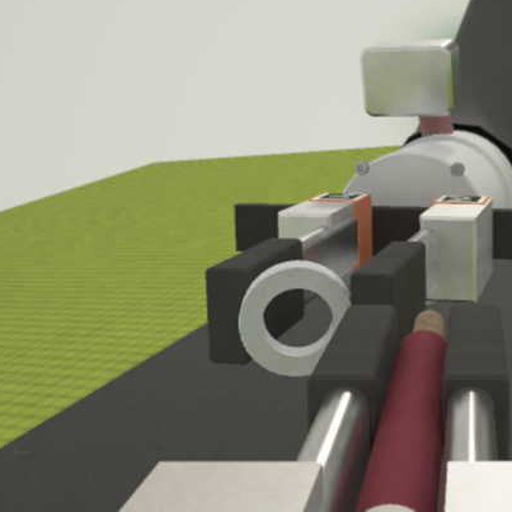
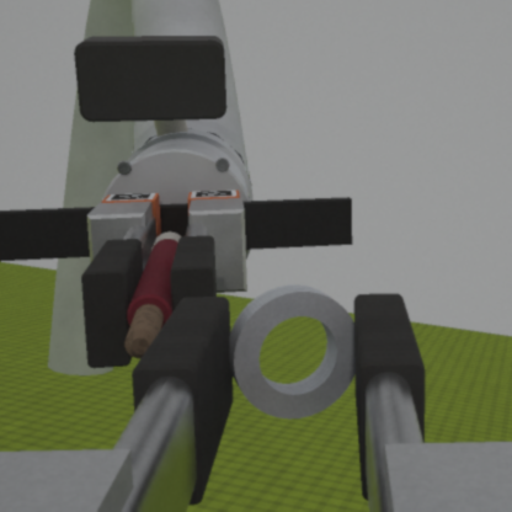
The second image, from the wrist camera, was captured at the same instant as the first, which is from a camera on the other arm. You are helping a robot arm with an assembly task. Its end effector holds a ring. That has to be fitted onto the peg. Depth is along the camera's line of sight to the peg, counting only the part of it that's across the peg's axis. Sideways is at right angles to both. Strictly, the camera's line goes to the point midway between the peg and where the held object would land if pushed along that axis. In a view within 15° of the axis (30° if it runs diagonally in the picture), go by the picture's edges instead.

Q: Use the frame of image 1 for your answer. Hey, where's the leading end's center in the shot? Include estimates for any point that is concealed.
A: [297, 322]

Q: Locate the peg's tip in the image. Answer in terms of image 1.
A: [429, 322]

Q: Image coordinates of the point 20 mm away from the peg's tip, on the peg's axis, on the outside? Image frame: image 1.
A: [434, 297]

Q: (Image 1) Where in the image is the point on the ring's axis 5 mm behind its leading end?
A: [298, 316]

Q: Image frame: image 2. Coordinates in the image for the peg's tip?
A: [140, 346]

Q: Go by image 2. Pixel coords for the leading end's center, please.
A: [290, 346]

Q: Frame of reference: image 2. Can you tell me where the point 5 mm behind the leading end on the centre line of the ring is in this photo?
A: [297, 354]

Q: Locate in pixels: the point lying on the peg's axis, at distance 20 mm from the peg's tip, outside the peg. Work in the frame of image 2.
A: [128, 384]

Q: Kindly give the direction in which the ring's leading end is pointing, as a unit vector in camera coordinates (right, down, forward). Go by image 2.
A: [-0.33, -0.14, 0.93]

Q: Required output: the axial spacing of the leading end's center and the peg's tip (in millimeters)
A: 3.0 mm

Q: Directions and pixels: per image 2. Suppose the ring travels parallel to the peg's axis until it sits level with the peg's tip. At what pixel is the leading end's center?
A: [288, 341]

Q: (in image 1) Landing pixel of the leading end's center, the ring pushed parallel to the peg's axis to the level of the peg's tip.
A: [294, 326]

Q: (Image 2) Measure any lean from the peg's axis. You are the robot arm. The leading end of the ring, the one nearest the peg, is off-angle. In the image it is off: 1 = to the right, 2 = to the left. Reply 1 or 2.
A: 2

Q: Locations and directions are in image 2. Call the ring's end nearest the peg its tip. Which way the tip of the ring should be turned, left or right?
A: It should be turned to the right.

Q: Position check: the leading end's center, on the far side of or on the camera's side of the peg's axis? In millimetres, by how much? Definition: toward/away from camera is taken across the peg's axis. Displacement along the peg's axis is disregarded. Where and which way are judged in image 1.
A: Far side, 12.6 mm

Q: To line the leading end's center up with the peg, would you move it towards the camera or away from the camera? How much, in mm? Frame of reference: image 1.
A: Towards, 12.6 mm
